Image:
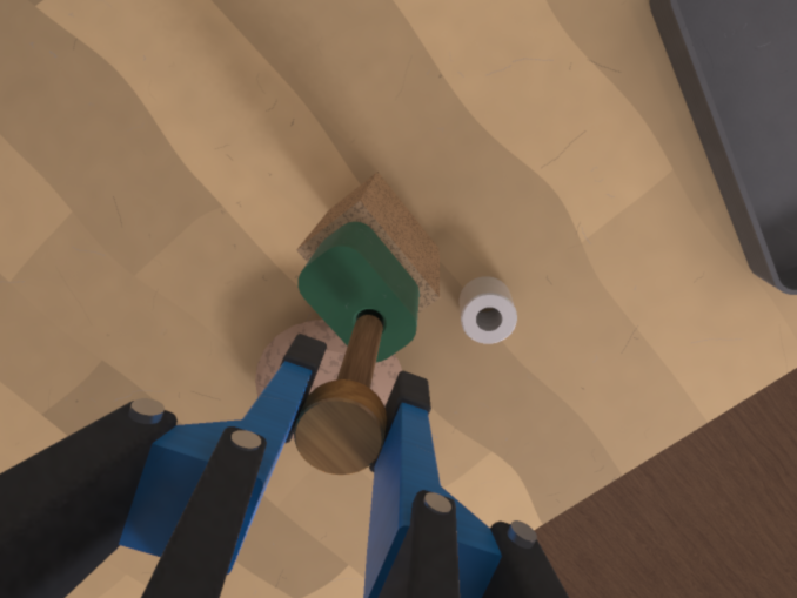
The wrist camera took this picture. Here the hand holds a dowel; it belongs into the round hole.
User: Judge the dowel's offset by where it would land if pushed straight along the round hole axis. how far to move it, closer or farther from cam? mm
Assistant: farther, 1.4 mm
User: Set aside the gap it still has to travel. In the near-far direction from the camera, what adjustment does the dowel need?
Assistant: Move it farther from the camera.
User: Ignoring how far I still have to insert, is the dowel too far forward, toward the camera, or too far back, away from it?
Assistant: It's too far forward.
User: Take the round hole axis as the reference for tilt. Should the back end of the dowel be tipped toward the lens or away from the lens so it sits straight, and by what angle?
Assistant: Away from the lens, 2°
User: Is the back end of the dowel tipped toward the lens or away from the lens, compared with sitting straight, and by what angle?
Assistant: Toward the lens, 2°
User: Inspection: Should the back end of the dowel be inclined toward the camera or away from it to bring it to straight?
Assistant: The back end should be inclined 2° away from the camera.
